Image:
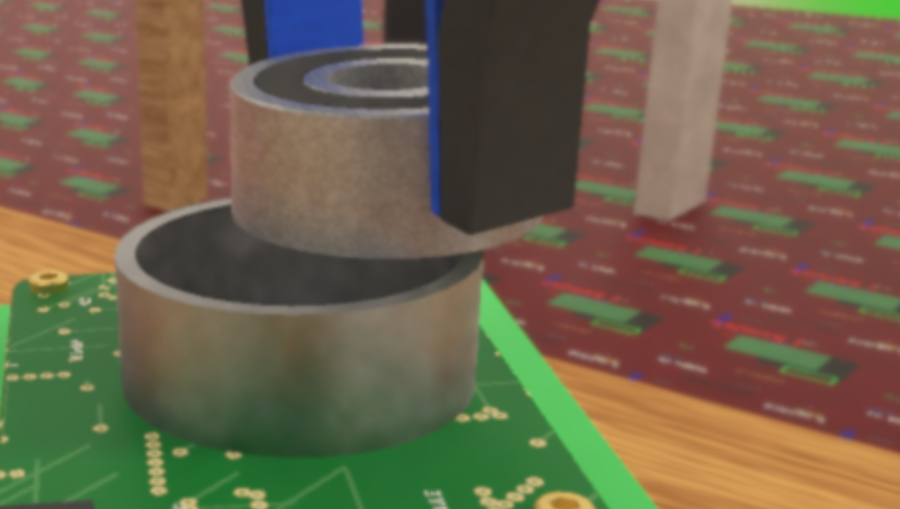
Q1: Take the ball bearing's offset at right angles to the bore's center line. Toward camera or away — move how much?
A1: 9 mm toward the camera.

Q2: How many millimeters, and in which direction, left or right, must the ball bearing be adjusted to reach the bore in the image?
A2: 10 mm, left
